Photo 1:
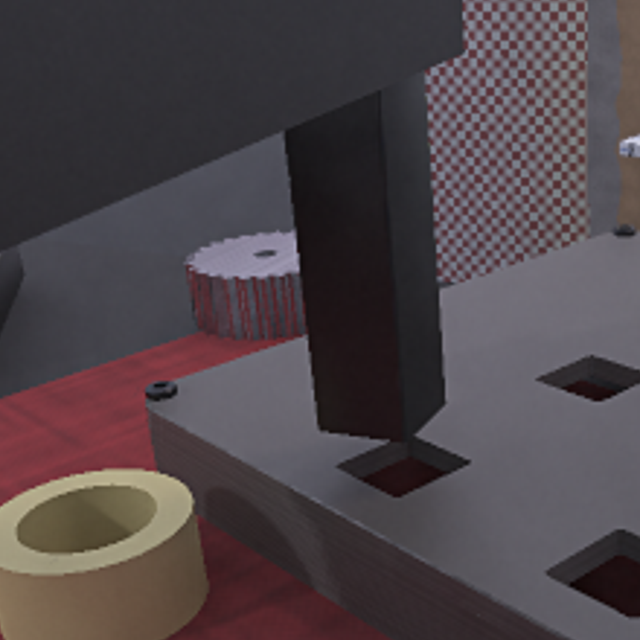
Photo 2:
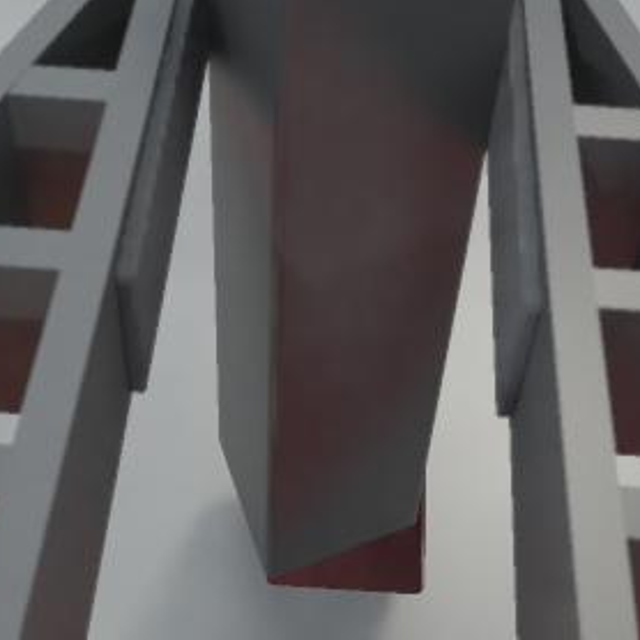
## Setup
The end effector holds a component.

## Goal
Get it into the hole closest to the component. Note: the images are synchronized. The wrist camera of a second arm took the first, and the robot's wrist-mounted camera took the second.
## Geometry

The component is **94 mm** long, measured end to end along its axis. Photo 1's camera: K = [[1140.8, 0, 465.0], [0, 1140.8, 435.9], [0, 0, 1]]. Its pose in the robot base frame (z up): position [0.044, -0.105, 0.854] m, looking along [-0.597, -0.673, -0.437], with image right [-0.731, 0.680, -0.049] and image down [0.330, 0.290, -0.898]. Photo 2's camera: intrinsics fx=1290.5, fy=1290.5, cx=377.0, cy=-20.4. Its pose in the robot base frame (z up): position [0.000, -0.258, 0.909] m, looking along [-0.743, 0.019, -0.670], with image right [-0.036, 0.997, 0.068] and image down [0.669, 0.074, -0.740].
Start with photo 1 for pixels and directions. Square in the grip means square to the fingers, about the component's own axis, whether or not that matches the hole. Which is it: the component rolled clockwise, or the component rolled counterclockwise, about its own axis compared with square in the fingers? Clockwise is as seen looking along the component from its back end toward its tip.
counterclockwise
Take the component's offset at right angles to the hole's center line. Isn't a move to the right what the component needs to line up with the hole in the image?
Yes
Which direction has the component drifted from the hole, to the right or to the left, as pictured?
It has drifted to the left.
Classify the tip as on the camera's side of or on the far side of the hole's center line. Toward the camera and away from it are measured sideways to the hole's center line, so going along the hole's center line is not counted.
far side
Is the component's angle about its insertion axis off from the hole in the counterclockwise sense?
Yes.
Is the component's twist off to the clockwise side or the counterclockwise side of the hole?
counterclockwise
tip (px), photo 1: [383, 416]
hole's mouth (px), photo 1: [403, 464]
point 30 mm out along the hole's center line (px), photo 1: [390, 312]
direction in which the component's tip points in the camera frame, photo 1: [0.05, 0.90, 0.44]
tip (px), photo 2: [315, 477]
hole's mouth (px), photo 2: [348, 511]
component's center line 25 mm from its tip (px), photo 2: [324, 360]
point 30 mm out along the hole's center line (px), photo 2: [363, 378]
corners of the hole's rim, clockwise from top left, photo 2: [278, 433], [426, 443], [425, 595], [263, 584]
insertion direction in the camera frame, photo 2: [-0.07, 0.74, 0.67]
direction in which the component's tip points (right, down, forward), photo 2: [-0.07, 0.74, 0.67]
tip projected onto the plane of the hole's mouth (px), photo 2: [313, 511]
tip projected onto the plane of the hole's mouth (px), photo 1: [386, 458]
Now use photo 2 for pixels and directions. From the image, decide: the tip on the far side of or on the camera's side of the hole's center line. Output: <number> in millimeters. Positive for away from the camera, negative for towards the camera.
-1
